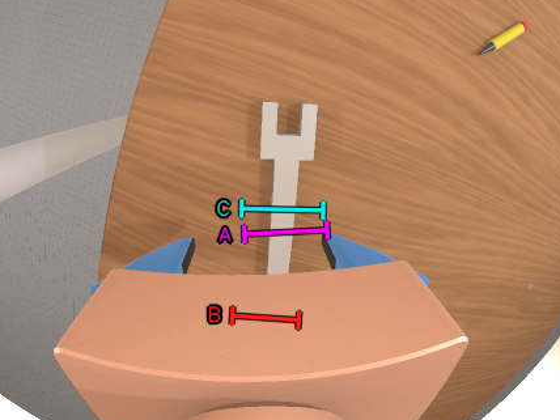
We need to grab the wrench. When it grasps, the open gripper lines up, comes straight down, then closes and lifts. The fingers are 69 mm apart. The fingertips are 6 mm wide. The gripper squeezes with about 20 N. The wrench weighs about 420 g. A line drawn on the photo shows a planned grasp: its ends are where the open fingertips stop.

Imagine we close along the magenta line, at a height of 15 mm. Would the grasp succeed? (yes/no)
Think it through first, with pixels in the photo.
Open fingertips: (244, 234) and (327, 230)
Way in: clear.
Between the pads: nothing. They close 4 mm short of it.
Answer: no
